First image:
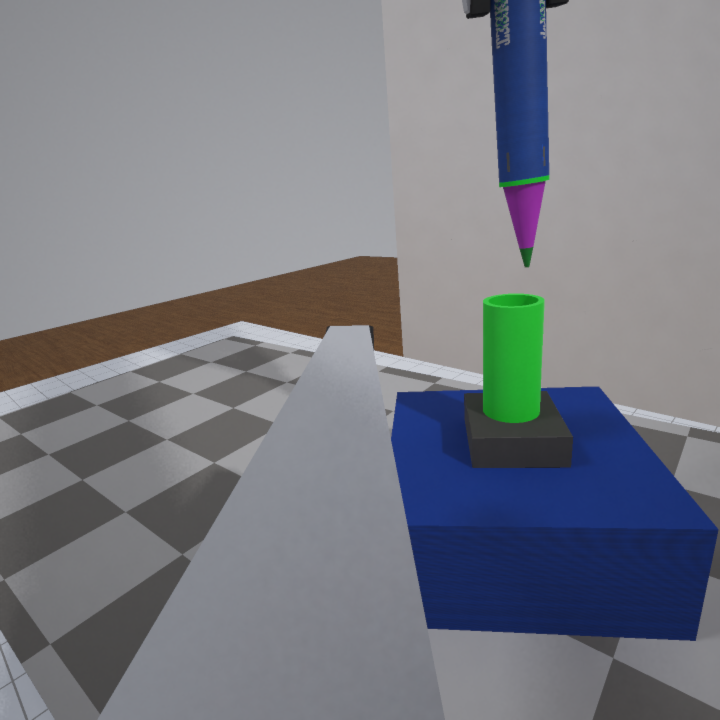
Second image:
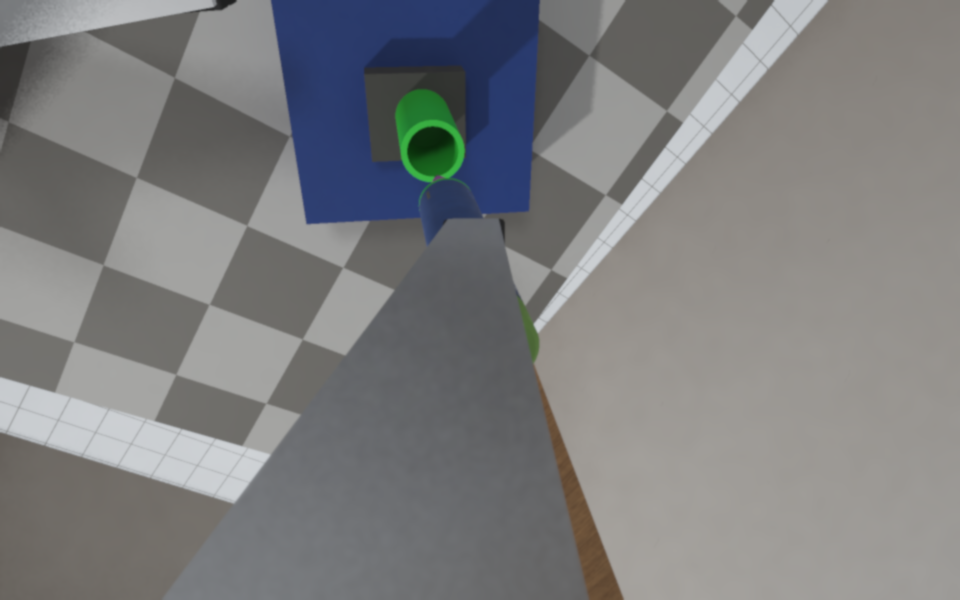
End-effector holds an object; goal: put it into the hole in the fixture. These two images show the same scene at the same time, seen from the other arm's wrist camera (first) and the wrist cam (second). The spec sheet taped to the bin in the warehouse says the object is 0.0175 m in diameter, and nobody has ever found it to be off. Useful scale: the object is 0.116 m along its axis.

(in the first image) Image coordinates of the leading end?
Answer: [527, 267]

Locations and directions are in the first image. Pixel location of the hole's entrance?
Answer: [513, 300]

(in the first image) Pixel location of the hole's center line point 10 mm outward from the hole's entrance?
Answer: [513, 275]

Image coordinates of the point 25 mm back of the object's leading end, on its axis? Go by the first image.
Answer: [524, 199]

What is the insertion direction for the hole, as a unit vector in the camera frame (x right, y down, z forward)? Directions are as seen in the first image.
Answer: [0.09, 0.94, 0.34]

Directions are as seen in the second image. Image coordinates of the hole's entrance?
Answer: [432, 151]

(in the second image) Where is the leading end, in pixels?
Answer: [437, 176]

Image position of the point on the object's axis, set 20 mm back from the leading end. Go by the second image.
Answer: [443, 194]

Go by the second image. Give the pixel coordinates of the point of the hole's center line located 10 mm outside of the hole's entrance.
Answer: [435, 160]

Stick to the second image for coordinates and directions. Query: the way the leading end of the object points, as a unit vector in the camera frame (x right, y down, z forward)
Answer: [-0.17, -0.46, 0.87]

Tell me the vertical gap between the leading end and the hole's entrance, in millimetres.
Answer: 12.8

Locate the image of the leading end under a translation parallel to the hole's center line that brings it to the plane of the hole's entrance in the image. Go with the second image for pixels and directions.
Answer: [434, 164]

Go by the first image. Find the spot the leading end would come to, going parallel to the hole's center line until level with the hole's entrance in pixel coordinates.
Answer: [526, 299]

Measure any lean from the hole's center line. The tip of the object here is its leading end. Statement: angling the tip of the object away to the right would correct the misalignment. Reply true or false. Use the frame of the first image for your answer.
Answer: false

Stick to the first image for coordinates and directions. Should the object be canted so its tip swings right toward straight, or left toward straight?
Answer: Left

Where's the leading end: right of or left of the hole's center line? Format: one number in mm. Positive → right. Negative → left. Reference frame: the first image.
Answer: 4.9

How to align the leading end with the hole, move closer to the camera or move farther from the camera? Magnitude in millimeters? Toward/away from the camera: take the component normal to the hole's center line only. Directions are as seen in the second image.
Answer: 4.9 mm closer
